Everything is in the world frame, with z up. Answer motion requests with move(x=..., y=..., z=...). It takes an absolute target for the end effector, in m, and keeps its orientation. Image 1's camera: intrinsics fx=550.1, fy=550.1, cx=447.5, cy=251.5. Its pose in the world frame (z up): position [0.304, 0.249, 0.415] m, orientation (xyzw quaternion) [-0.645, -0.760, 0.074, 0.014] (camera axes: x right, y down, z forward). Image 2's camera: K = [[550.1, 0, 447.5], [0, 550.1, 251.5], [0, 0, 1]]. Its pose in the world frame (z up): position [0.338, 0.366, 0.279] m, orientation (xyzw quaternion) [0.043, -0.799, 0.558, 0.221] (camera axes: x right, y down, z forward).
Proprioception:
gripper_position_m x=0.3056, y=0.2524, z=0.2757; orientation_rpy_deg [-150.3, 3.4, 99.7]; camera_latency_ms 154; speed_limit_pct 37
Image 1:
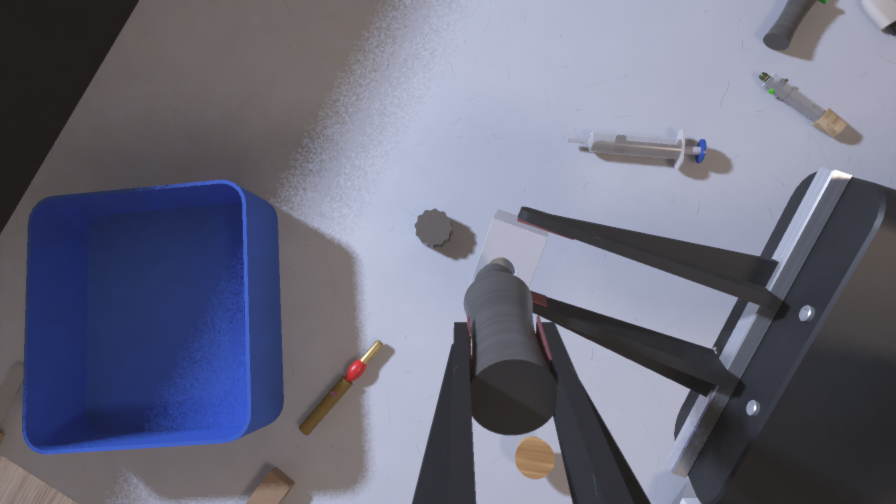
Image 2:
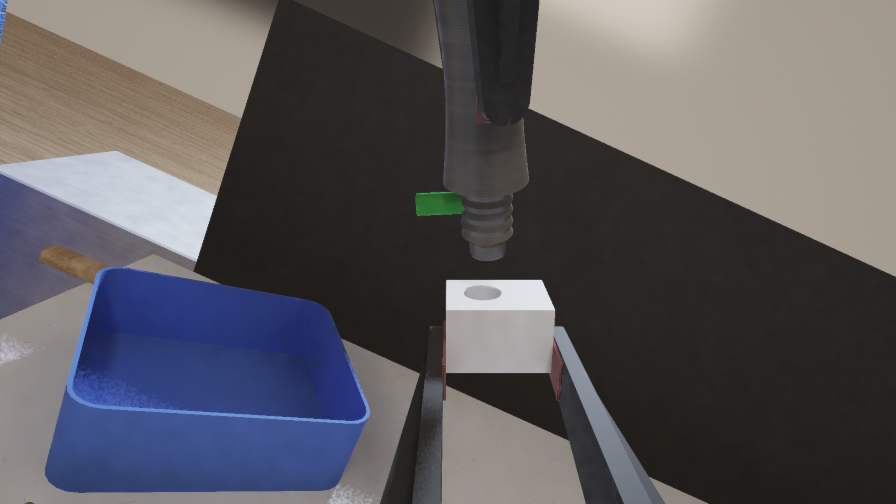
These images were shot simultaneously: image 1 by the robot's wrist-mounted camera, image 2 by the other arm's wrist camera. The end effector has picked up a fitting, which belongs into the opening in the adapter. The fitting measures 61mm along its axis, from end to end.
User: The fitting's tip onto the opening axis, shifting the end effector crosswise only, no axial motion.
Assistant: move(x=0.3071, y=0.2540, z=0.2752)
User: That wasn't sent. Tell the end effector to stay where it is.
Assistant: move(x=0.3056, y=0.2524, z=0.2757)
